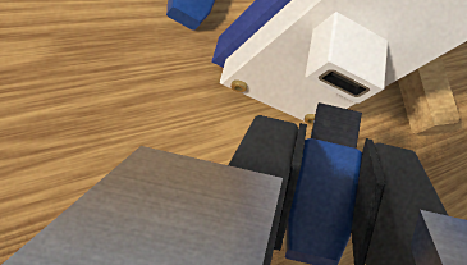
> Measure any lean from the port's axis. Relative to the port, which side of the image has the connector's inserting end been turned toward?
Right

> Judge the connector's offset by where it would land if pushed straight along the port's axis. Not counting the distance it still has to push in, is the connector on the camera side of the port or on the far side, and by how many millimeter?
On the camera side, 3 mm.

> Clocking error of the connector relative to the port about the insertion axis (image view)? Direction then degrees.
CCW 27 deg
